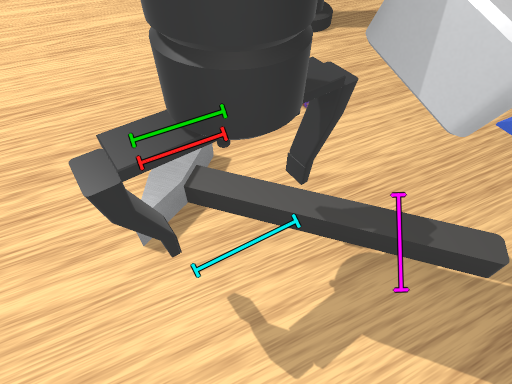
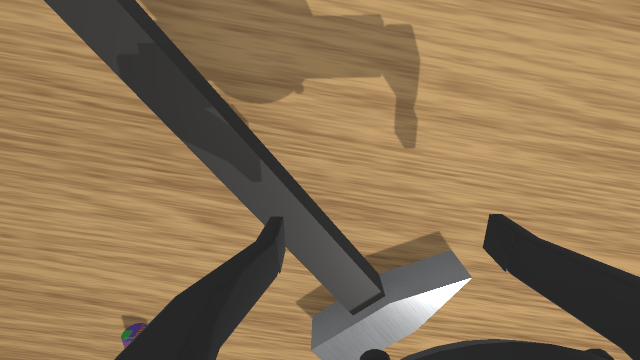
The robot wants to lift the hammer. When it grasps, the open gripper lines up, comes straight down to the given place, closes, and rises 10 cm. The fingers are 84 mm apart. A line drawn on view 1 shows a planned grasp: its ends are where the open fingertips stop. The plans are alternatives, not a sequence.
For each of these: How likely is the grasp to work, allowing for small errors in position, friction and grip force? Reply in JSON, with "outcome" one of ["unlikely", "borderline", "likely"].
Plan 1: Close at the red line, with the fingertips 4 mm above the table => {"outcome": "unlikely"}
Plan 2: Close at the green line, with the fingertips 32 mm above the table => {"outcome": "unlikely"}
